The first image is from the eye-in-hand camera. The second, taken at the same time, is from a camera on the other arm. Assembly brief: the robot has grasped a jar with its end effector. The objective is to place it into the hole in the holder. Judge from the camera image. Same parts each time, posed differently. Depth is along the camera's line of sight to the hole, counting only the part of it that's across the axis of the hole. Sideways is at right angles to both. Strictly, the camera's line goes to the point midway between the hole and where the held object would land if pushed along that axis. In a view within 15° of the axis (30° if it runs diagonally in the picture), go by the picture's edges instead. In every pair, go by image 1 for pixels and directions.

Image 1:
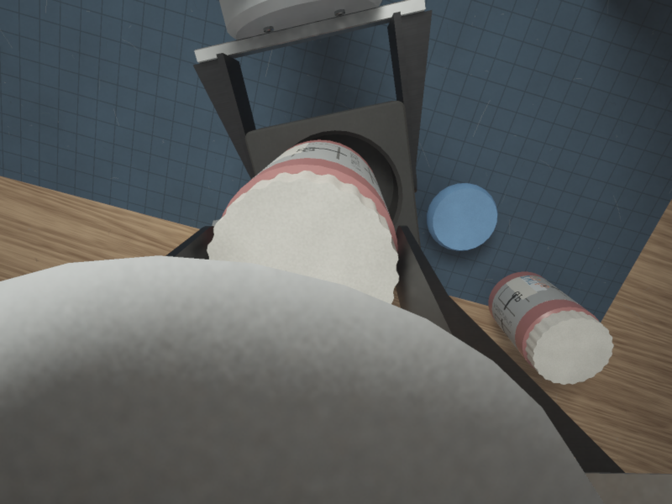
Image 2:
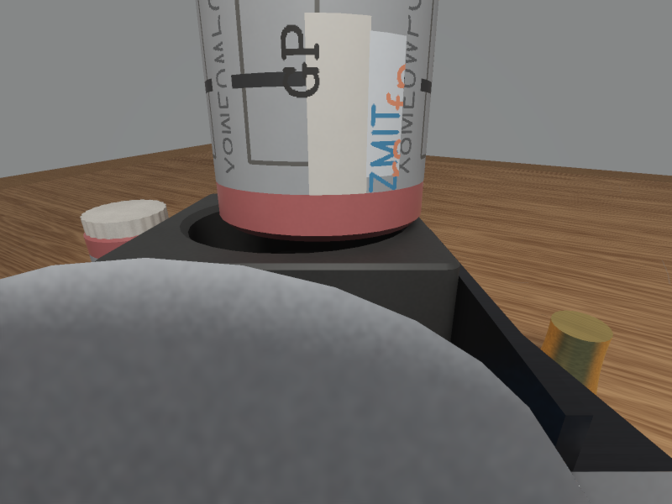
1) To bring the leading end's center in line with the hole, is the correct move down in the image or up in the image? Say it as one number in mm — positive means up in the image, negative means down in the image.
-0.6

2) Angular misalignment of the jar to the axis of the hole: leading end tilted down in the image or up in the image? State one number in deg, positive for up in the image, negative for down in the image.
0
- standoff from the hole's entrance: 1.4 mm

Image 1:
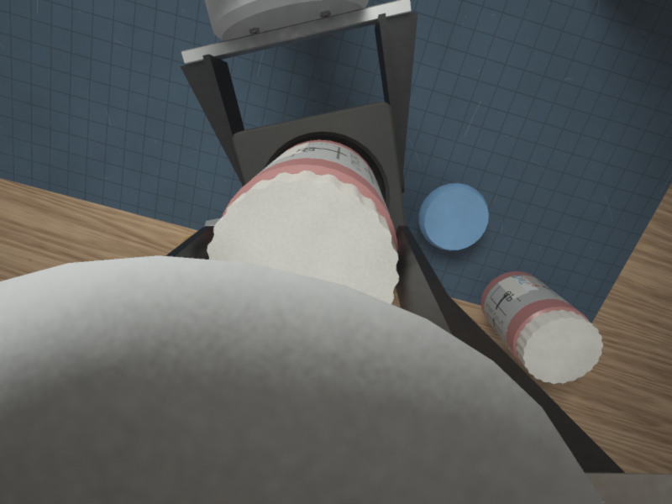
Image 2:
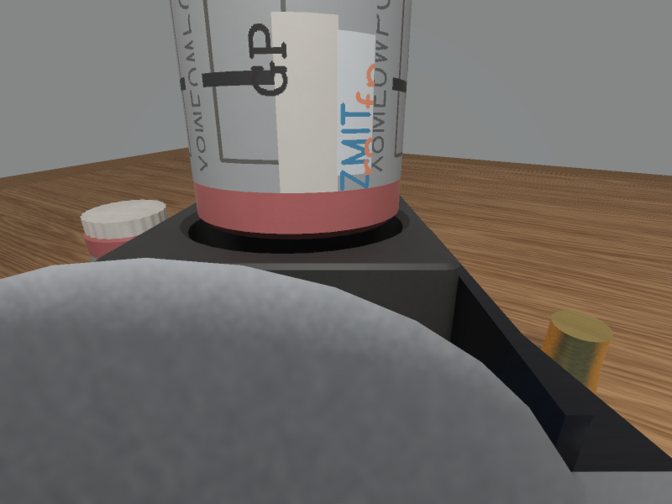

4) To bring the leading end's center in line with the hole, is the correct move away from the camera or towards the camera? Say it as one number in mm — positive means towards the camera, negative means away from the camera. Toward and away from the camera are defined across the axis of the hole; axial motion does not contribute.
-0.8

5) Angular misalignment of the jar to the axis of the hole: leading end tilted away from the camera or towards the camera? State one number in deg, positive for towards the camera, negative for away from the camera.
0
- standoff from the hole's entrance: 1.8 mm

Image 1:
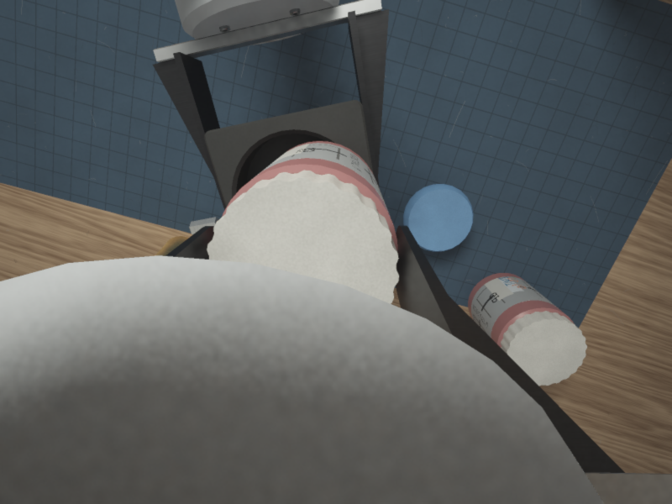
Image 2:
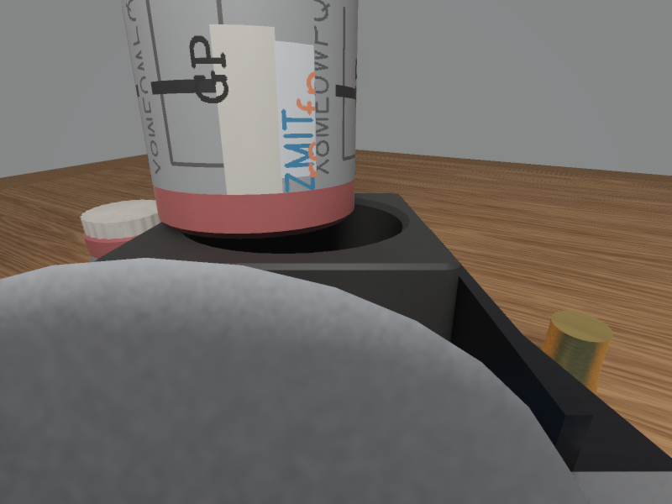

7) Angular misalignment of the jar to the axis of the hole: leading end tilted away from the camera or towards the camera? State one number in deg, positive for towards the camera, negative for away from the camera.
0
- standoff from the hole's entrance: 0.5 mm

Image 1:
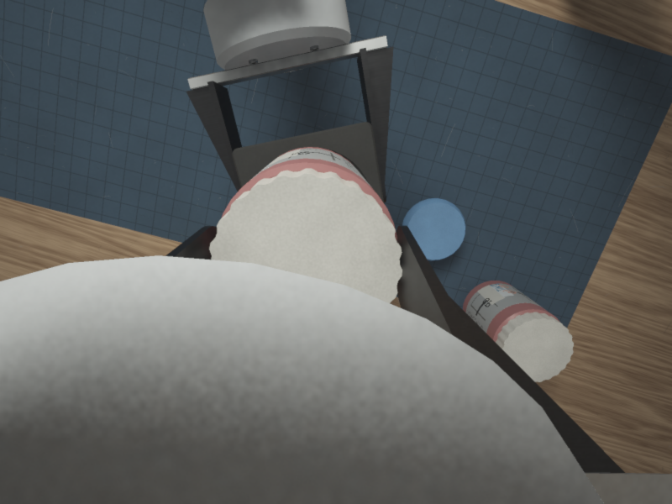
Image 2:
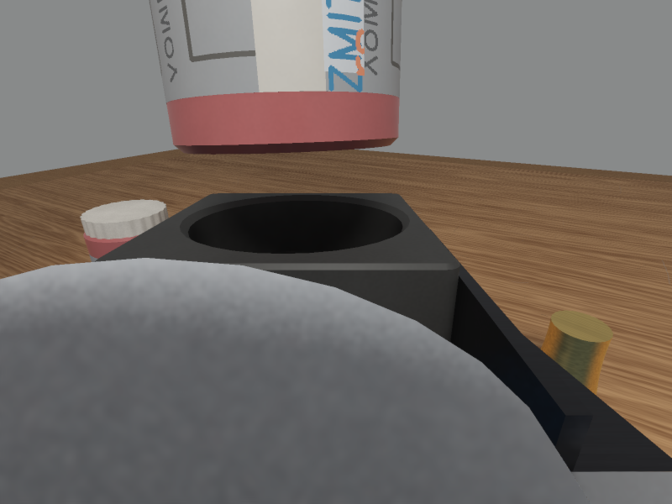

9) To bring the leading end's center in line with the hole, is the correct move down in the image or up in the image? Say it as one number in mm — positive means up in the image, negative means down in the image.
-6.2

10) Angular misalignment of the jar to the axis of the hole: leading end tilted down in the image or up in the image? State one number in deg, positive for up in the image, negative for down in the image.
+1
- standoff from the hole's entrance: 21.7 mm
